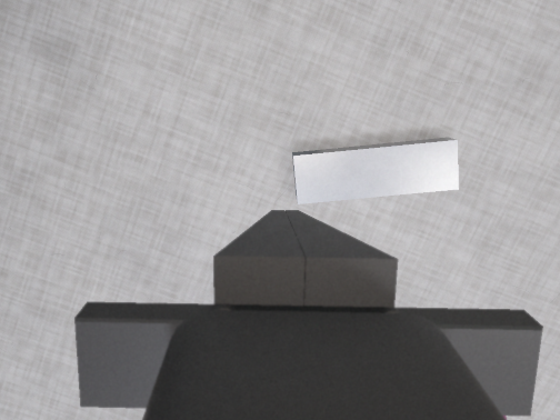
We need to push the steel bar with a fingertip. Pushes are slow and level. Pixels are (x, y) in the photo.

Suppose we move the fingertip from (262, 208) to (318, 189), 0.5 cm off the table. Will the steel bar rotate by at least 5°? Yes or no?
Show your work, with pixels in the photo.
In the photo, it goes mostly right.
The center of mass is at (373, 170).
The push's line passes through the center of mass.
Pushing right, through the center of mass, slides it with almost no turn.
Answer: No
